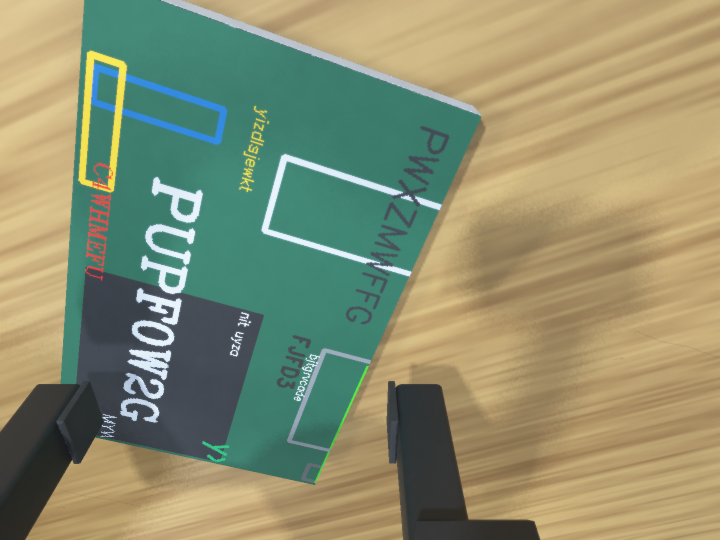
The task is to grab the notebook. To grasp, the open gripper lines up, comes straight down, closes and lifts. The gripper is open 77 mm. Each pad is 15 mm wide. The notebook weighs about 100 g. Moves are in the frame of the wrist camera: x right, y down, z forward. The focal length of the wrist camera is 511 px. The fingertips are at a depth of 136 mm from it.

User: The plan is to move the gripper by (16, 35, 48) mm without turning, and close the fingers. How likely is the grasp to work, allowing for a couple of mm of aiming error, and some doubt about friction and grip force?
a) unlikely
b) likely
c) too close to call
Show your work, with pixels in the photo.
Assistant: Open fingertips: (211, 463) and (425, 463)
Their height above the table: 3 mm
Way in: clear.
The fingers overlap it by 9 mm from their tips.
They meet a corner or a slope.
That's too steep for friction to hold.
Answer: a
